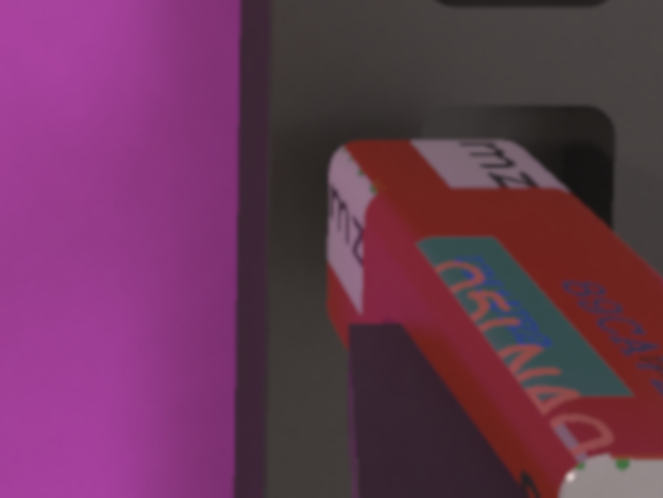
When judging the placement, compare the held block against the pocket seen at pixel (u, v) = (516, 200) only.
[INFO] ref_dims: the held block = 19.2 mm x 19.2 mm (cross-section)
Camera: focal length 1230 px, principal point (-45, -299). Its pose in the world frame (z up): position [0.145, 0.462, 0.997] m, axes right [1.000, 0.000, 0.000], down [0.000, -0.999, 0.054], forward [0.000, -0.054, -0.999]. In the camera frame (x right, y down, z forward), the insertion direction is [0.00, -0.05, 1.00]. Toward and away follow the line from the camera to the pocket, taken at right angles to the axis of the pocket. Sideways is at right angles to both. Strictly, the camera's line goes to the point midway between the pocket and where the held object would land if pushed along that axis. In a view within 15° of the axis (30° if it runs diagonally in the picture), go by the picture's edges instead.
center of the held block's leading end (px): (428, 238)
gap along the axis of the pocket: 7.9 mm

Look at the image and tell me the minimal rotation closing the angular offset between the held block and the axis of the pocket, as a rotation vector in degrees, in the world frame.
[0, 0, 0]
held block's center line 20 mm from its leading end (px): (524, 361)
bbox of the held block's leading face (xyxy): [326, 139, 531, 335]
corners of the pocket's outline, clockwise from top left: (421, 104), (616, 104), (611, 294), (417, 294)
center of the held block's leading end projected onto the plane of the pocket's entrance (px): (399, 200)

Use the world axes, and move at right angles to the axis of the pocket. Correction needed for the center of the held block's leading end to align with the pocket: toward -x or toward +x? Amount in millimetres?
12.0 mm +x

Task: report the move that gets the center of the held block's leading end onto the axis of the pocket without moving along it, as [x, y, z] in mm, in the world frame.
[12.0, 0.0, 0.0]
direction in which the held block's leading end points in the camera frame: [0.00, -0.06, 1.00]
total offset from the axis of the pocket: 12.0 mm
